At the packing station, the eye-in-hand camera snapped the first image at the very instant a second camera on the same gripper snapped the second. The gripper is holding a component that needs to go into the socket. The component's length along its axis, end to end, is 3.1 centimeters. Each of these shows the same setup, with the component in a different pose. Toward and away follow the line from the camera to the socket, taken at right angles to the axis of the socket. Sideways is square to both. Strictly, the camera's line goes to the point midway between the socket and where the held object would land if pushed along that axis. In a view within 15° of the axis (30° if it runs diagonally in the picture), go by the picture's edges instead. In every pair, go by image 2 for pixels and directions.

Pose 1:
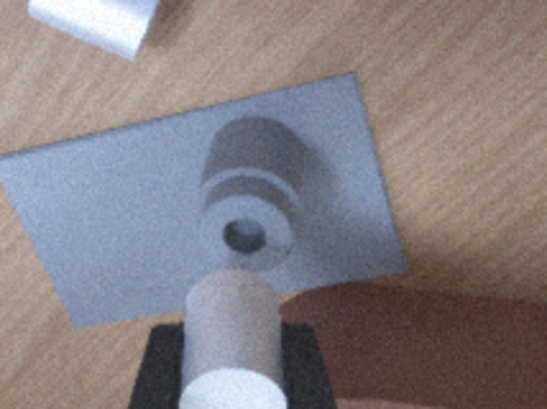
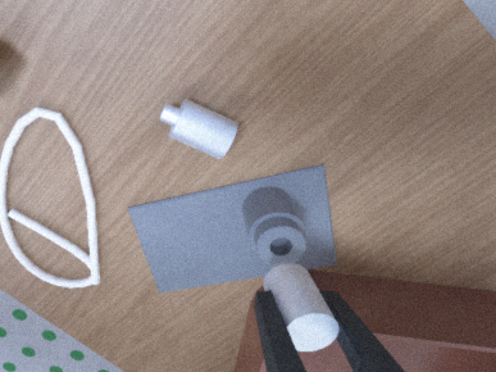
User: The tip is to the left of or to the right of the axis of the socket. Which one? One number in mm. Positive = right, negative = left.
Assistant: -3.1
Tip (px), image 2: (280, 269)
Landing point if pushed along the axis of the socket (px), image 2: (275, 255)

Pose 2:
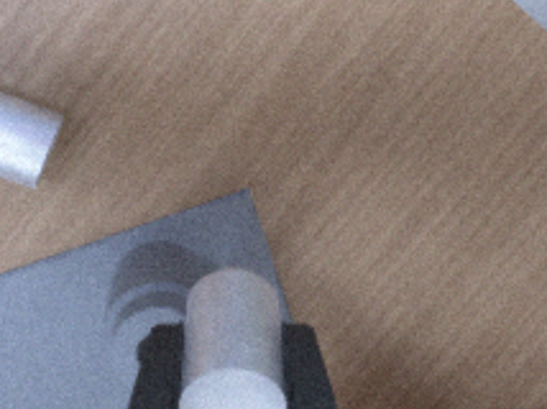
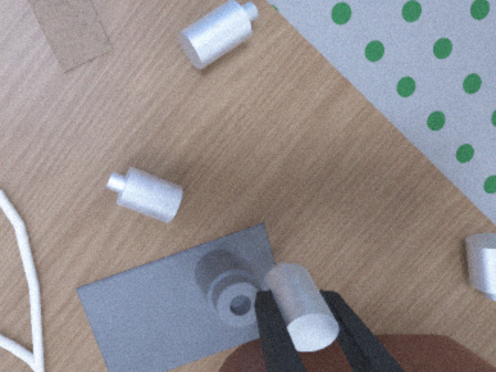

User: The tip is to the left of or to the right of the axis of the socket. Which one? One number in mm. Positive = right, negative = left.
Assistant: 21.3
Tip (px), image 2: (280, 269)
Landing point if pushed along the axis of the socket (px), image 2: (279, 268)

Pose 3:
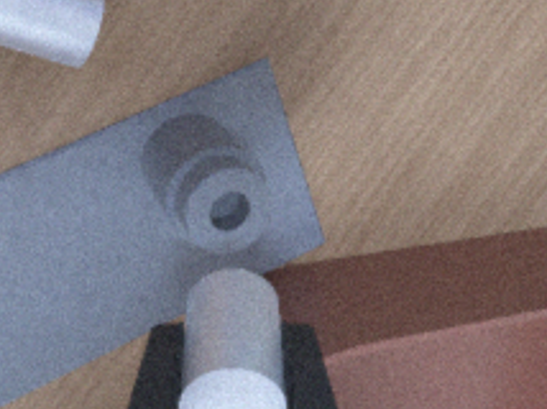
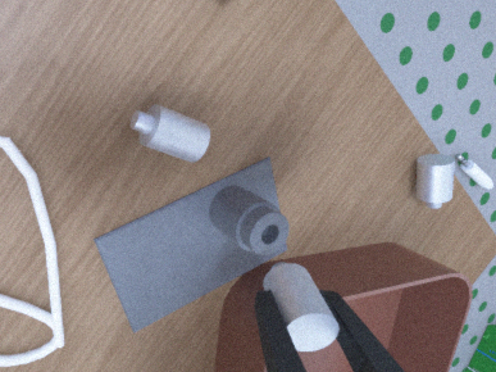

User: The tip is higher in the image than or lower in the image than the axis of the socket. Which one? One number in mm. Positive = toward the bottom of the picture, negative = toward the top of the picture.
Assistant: 9.2
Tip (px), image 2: (280, 269)
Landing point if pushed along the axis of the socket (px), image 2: (260, 254)

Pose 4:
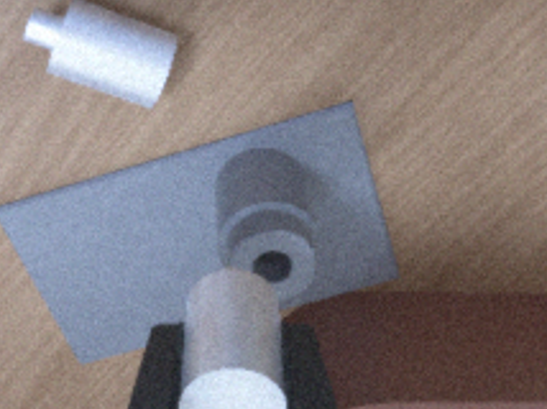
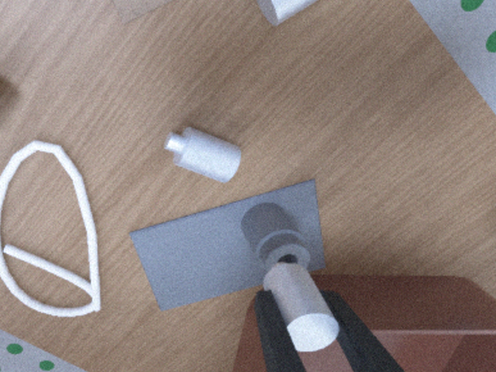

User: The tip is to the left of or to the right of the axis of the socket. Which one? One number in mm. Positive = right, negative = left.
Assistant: -4.0
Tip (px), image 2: (280, 269)
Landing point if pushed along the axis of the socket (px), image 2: (269, 249)
